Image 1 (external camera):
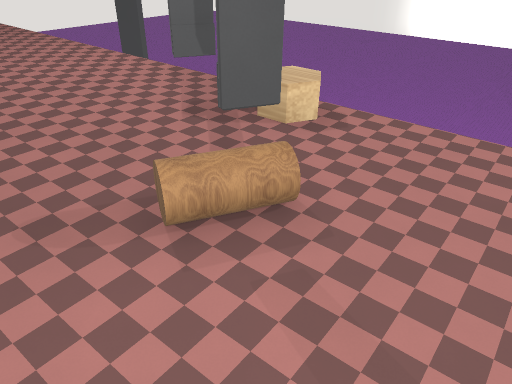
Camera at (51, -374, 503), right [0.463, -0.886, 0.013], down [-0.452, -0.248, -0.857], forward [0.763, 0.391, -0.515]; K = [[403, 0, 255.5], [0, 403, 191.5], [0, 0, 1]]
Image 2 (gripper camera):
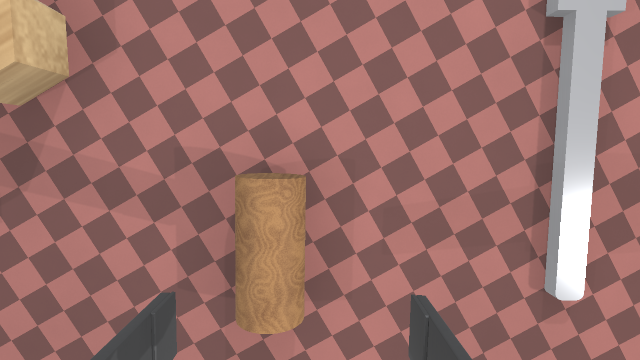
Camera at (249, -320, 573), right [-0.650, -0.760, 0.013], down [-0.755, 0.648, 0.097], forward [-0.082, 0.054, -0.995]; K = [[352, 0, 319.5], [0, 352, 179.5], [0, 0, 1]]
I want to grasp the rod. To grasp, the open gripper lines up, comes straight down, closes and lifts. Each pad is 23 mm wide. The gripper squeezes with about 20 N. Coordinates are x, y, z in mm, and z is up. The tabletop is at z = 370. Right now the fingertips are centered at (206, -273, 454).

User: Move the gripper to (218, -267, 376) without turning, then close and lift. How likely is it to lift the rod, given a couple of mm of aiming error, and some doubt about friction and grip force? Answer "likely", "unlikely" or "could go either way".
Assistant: likely

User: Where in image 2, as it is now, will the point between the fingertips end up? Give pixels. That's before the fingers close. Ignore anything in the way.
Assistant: (280, 247)

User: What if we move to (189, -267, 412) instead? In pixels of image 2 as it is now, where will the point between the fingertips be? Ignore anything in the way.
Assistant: (312, 313)

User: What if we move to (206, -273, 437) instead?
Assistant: (296, 302)

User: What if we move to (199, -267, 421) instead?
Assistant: (298, 306)

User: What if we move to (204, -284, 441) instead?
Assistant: (319, 293)

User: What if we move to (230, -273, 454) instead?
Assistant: (248, 273)

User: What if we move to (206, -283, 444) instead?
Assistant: (314, 294)

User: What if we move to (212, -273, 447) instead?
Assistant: (284, 303)

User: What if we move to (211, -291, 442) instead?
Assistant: (323, 270)
